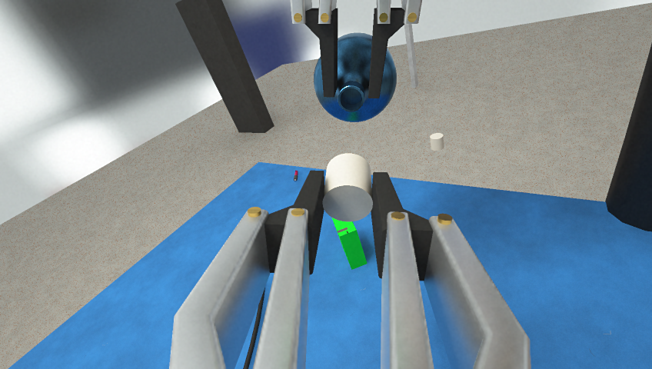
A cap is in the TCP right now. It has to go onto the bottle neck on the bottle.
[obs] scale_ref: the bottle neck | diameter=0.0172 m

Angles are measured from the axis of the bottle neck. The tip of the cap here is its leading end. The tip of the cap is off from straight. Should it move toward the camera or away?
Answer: away

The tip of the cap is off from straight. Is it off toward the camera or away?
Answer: toward

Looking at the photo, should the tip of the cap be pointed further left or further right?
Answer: It should be pointed further right.

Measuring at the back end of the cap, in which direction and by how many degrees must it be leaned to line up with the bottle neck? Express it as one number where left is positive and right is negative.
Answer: +4°

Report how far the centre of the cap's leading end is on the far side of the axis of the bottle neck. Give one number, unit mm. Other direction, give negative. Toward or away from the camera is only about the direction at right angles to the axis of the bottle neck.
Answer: 22.0
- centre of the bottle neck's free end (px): (351,99)
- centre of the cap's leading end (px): (348,171)
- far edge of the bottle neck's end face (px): (349,112)
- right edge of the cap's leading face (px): (370,173)
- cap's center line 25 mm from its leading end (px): (347,203)
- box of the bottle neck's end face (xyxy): [337, 85, 364, 112]
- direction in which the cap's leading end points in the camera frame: [0.08, -0.64, 0.76]
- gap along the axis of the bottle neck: 52.1 mm
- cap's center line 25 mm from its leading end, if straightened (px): (344,198)
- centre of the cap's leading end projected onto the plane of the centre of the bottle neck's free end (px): (353,132)
